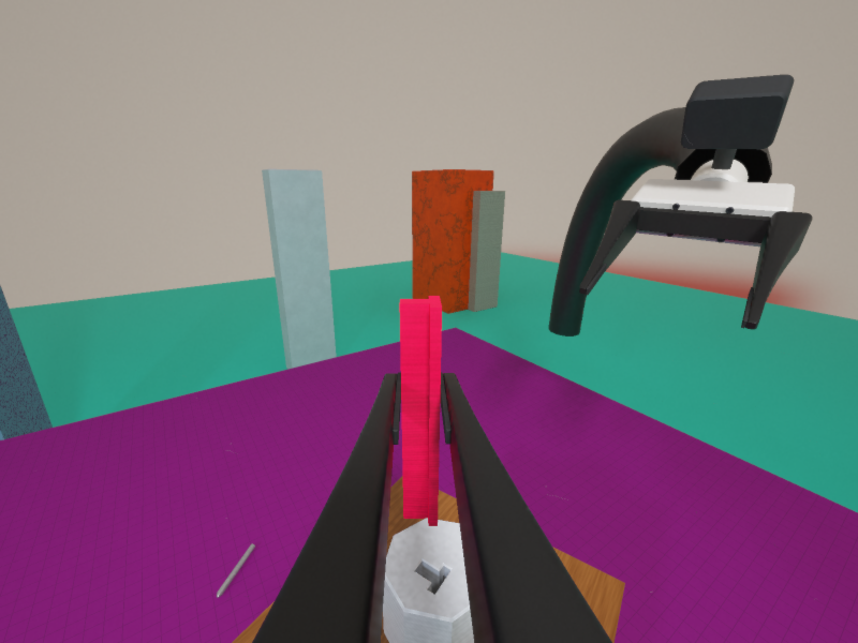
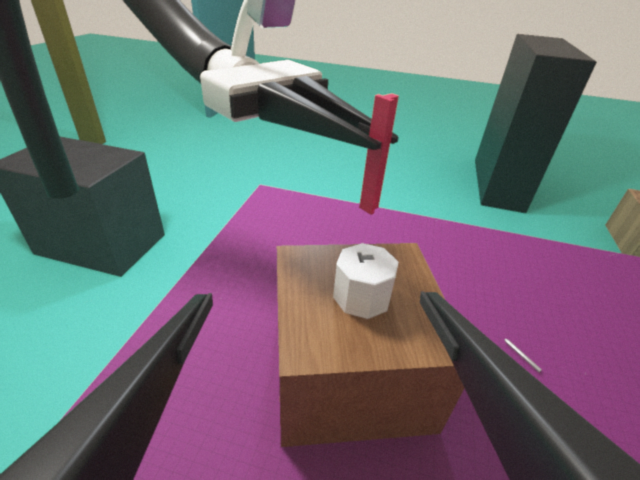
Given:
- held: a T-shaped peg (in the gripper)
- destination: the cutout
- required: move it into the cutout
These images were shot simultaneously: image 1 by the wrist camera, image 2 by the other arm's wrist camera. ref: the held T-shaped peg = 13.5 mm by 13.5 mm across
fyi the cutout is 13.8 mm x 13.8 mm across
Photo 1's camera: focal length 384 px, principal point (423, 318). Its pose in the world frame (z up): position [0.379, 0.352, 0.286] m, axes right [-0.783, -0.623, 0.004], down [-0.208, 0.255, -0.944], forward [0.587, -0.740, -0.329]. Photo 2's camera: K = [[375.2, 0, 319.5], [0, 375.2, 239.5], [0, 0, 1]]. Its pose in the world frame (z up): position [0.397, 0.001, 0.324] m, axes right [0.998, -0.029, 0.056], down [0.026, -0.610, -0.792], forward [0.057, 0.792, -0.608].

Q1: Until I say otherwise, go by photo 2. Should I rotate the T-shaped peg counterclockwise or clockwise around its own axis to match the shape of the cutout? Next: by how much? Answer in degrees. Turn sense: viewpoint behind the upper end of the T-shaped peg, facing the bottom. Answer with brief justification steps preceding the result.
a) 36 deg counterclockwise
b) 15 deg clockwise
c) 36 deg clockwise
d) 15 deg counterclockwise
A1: Across its bottom, its midline runs from (364, 205) to (376, 212)
Matched to the cutout, that would run from (368, 204) to (372, 213)
So it's rolled about 36° counterclockwise
Answer: c
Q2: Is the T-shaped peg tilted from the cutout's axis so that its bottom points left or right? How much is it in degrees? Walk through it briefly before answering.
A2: Bottom at (370, 208)
50 mm back along its center line: (380, 151)
If it were straight, that would be at (379, 151)
The difference has a component of 0.1 px right
At about 1.37 px/mm, that's 0.1 / 1.37 = 0.1 mm
Its upper end leans asin(0.1 / 50) = 0° that way
Answer: 0 deg
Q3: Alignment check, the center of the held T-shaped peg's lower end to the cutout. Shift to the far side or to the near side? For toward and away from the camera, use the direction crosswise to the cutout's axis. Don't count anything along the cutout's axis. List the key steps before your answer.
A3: Photo 2: bottom at (370, 208), cutout at (366, 257)
Photo 1: bottom at (420, 512), cutout at (430, 572)
Let g be the gap along the axis, d the offset away from photo 2's camera, and s the offset to the right in photo 2
s ≈ -3.1 mm
In photo 2 it looks 39.5 mm out along the axis: 0.77 g + 0.63 d = 39.5
In photo 1 it looks 20.4 mm out along the axis: 0.61 g - 0.51 d + 0.61 s = 20.4
Solving: g = 44.0 mm, d = 8.9 mm
Answer: near side
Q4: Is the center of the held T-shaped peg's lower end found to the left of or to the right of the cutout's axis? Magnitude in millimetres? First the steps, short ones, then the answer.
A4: Bottom at (370, 208), cutout at (366, 257)
Gap along the axis ≈ 43.9 mm
Pushed straight in, it lands at (363, 250)
Its miss has a component of 3.5 px left
Scale that way ≈ 1.15 px/mm
Offset = 3.5 / 1.15 = 3.0 mm
Answer: 3.0 mm left
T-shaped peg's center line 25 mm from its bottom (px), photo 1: (420, 461)
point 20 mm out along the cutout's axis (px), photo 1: (431, 540)
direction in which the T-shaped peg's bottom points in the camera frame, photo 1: [0.00, 0.94, 0.33]
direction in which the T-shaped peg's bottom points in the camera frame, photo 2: [-0.06, 0.79, 0.61]
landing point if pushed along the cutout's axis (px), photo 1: (420, 589)
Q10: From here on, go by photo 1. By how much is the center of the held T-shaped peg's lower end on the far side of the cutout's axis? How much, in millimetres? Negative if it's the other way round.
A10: -7.8
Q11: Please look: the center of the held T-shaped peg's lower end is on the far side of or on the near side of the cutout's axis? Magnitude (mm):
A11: 7.8 mm to the near side
